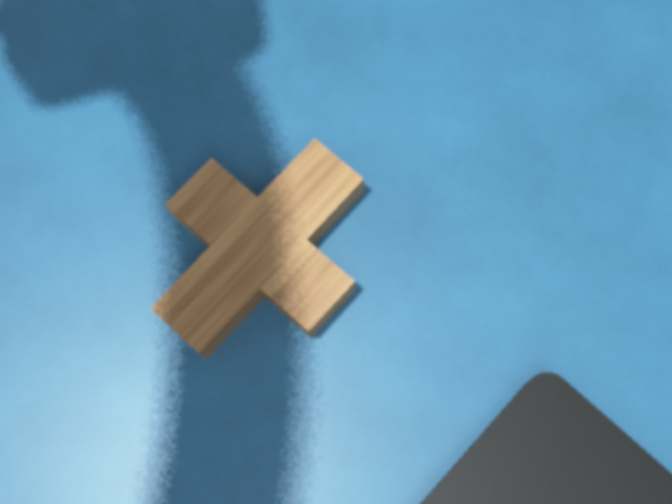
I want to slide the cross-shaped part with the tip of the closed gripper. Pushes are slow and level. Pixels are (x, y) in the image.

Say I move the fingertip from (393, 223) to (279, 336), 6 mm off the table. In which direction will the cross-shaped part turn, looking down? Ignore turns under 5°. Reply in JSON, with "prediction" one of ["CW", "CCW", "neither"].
{"prediction": "CW"}
